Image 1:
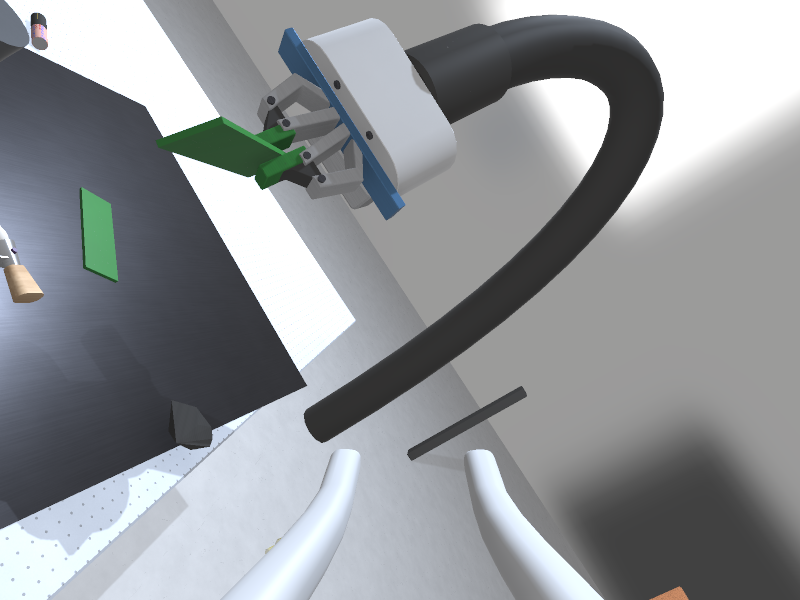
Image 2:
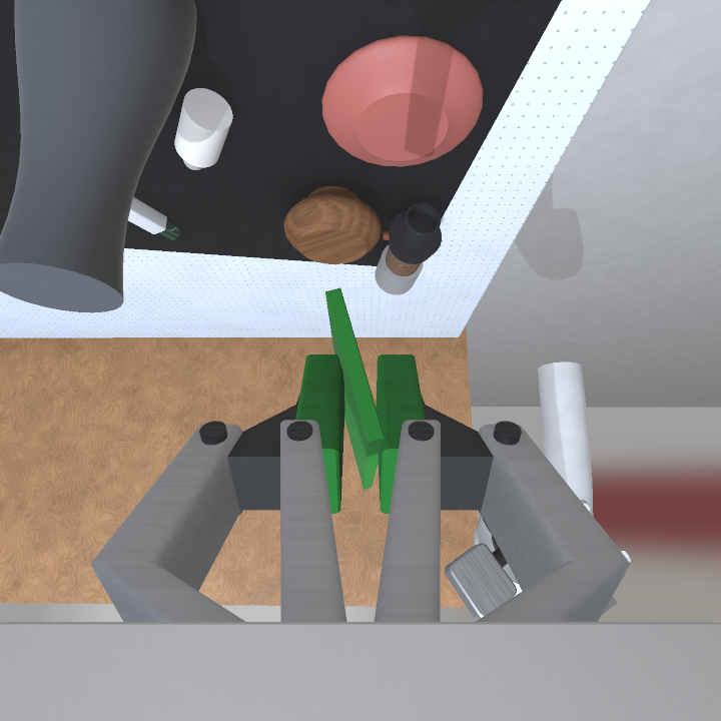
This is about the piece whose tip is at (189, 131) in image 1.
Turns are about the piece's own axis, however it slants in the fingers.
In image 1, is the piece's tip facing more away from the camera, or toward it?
Toward
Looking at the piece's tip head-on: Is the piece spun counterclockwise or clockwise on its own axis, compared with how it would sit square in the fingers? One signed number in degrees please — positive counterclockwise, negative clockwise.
-15
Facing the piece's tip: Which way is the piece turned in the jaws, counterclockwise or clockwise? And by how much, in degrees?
15° clockwise
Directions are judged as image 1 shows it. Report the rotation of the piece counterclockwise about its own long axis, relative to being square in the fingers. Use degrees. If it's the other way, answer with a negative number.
-15
